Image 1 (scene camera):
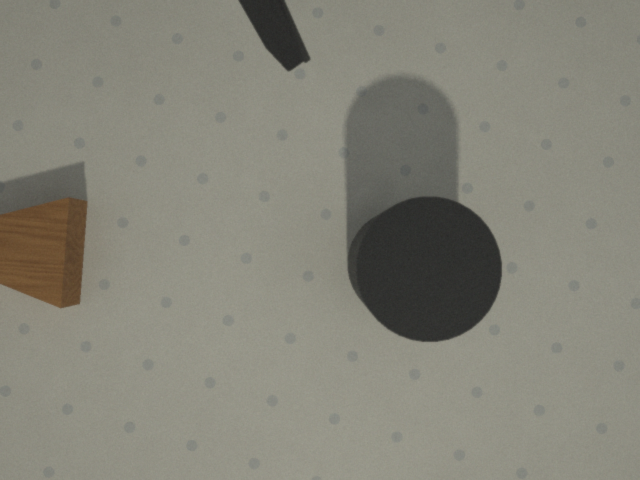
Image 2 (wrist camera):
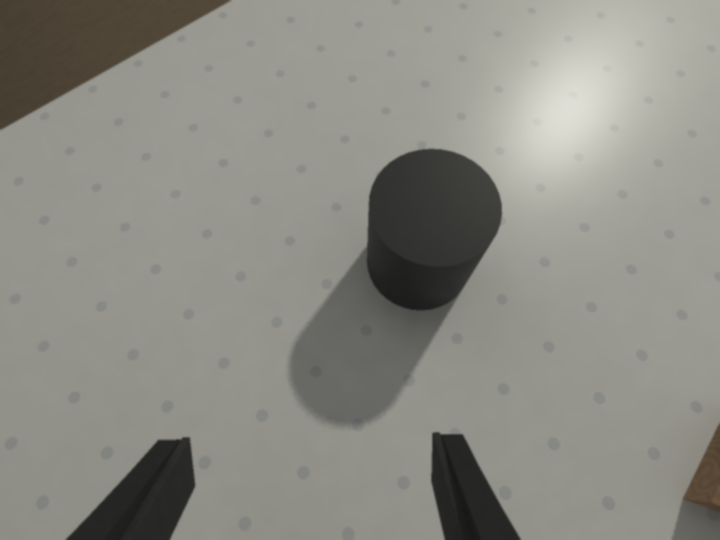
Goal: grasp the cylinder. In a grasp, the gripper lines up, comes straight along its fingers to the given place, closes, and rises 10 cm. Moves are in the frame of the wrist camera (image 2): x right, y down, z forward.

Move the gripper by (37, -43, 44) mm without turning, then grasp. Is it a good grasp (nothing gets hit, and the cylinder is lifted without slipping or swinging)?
No

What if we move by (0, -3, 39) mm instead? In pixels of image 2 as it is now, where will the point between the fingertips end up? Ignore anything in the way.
(323, 407)

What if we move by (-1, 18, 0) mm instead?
(308, 520)

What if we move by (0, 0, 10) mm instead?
(315, 445)

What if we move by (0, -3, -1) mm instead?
(312, 451)

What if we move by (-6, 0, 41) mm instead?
(307, 415)

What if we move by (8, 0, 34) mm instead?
(344, 421)

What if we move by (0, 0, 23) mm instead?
(319, 431)

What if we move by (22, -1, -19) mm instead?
(395, 483)
